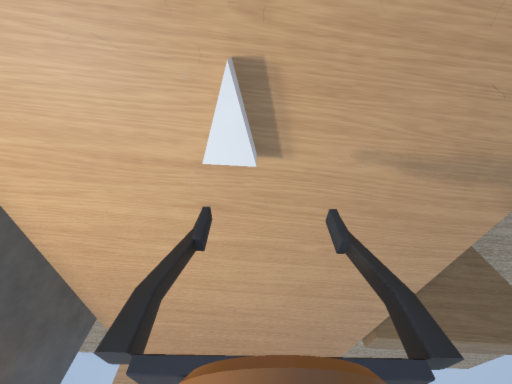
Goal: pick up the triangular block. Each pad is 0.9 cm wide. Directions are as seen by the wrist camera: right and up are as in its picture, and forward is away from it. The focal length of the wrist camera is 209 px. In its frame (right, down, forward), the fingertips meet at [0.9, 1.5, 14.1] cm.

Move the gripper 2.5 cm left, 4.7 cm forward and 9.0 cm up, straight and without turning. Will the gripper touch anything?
No

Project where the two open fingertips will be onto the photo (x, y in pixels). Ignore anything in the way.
[194, 107] and [280, 109]

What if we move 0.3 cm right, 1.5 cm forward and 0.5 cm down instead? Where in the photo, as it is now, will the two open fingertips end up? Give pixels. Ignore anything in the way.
[220, 217] and [324, 219]

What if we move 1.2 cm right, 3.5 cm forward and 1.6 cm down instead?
[234, 227] and [326, 229]
